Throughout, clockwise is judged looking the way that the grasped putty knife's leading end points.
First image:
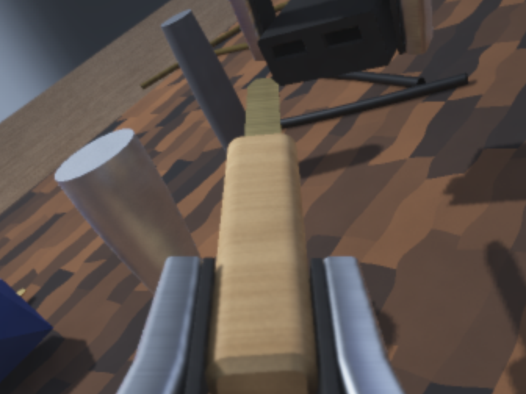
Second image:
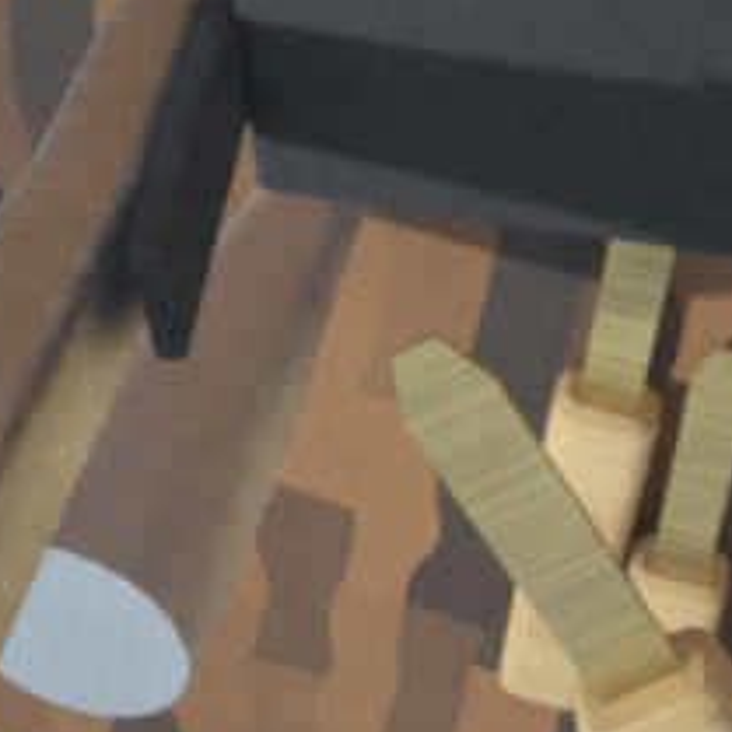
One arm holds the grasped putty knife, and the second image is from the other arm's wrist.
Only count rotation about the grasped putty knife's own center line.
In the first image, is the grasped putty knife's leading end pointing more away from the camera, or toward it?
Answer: away
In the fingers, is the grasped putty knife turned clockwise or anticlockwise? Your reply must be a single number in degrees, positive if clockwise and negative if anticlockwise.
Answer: -6
